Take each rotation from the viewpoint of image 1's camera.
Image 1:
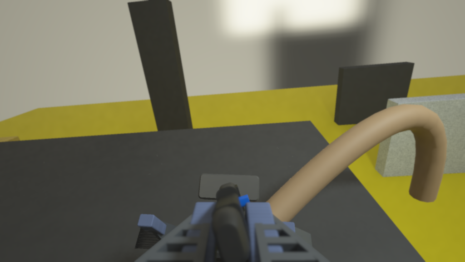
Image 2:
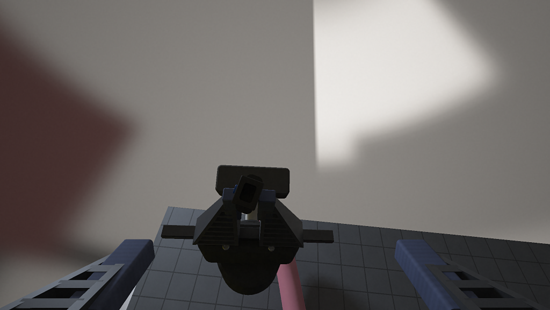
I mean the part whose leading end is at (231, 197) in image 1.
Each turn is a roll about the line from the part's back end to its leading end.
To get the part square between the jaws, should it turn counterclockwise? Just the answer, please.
No
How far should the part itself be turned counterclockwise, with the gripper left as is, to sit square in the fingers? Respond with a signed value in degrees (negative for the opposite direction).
-18
